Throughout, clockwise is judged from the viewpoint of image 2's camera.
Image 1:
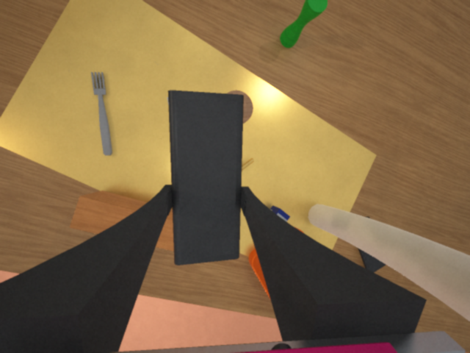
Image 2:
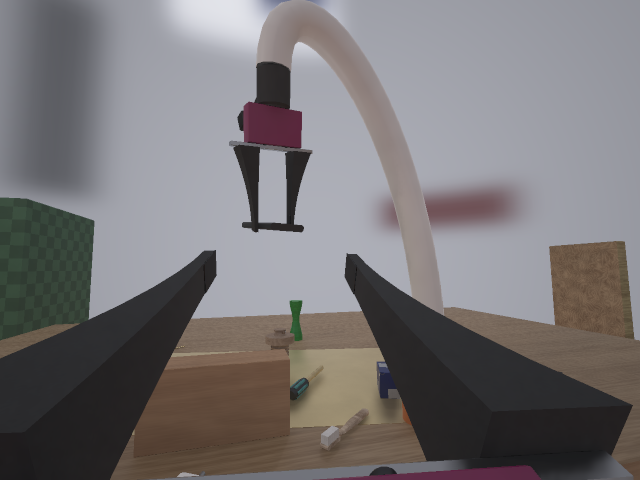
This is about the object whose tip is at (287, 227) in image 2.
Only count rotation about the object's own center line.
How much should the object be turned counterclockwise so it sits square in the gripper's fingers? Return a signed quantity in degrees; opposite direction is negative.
6
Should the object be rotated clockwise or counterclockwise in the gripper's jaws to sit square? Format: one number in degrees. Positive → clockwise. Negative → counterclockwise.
-6
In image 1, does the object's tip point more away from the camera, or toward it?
away
